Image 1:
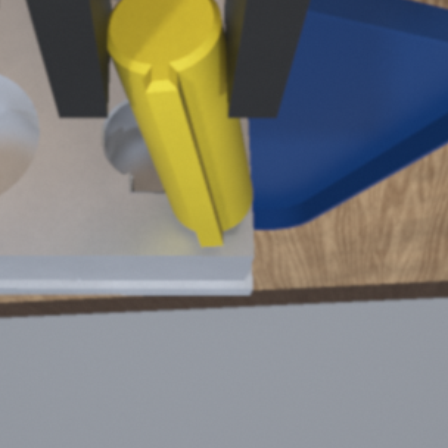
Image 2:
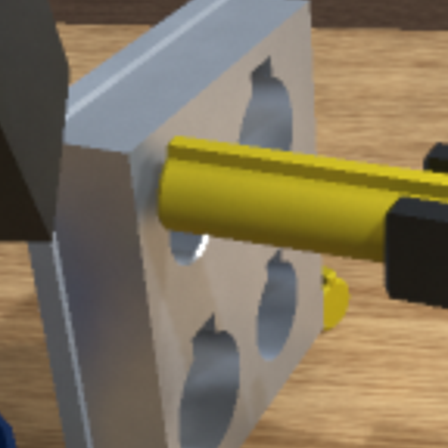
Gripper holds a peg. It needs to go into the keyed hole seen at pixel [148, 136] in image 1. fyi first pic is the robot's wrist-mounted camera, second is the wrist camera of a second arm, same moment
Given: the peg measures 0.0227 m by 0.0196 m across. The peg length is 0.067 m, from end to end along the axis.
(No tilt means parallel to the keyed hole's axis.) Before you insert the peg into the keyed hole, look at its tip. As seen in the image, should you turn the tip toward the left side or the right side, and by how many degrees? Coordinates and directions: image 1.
The left side, 10.9 degrees

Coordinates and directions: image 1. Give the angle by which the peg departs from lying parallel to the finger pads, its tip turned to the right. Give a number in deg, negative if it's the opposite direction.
+9.8

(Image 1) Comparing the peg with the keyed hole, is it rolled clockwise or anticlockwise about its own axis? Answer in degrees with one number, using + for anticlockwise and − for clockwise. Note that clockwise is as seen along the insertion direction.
0.0

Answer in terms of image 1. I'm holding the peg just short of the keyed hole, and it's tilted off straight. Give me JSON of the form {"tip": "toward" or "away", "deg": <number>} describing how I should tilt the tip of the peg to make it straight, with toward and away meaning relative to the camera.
{"tip": "away", "deg": 5.0}

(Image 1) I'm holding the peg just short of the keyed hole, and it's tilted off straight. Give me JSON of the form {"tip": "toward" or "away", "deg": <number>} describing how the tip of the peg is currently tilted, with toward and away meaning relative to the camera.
{"tip": "toward", "deg": 5.0}

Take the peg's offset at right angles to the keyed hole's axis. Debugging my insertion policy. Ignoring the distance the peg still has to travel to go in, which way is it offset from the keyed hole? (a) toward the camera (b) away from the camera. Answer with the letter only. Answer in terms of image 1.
a

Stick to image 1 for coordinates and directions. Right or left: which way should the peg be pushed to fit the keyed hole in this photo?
It should be pushed to the left.

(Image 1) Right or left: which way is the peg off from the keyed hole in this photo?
It's off to the right.
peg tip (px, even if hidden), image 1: (211, 197)
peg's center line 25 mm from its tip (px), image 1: (197, 146)
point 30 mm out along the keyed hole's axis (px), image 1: (147, 78)
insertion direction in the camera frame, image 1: [-0.01, 0.42, 0.91]
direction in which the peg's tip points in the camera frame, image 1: [0.17, 0.50, 0.85]
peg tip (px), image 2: (168, 188)
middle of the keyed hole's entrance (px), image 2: (191, 219)
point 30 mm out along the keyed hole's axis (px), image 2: (301, 238)
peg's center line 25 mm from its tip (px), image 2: (271, 203)
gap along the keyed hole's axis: 3.3 mm
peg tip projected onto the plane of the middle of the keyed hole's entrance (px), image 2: (155, 186)
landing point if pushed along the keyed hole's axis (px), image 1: (210, 201)
